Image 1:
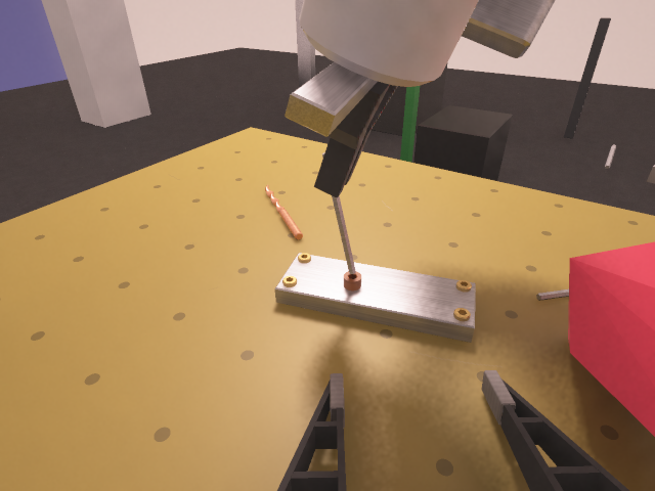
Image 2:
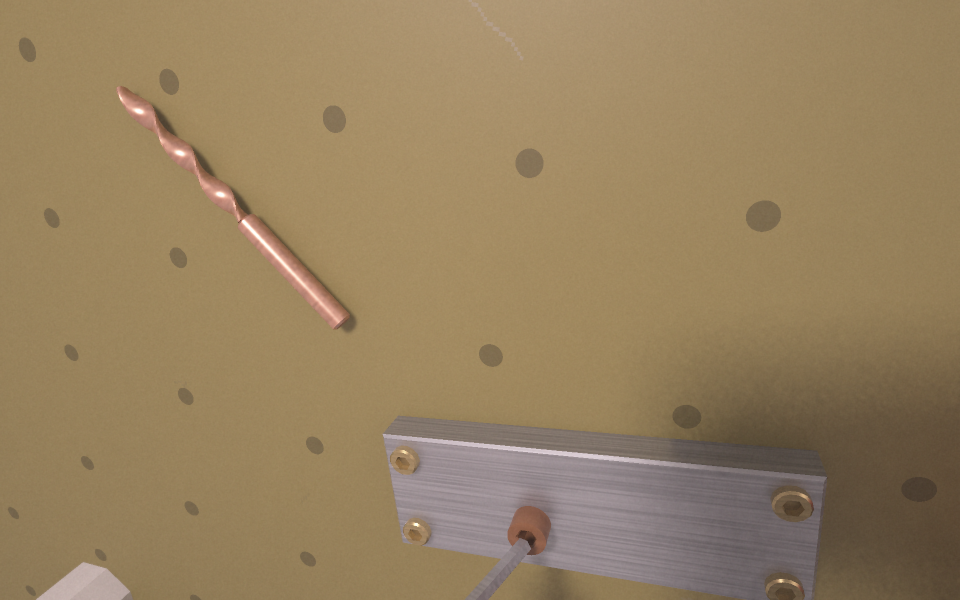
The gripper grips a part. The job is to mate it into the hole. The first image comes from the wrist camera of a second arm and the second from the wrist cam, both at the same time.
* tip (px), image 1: (352, 272)
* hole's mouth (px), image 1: (352, 276)
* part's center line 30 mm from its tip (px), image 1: (338, 211)
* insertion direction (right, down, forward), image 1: [0.01, 0.84, 0.55]
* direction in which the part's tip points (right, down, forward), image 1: [0.22, 0.90, 0.37]
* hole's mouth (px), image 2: (526, 539)
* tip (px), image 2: (524, 545)
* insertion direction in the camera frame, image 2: [0.31, -0.33, 0.89]
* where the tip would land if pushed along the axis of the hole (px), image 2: (526, 538)
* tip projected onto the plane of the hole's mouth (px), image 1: (352, 276)
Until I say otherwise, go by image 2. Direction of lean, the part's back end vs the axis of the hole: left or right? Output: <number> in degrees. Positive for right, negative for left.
-16
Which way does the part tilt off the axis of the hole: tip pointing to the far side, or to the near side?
far side
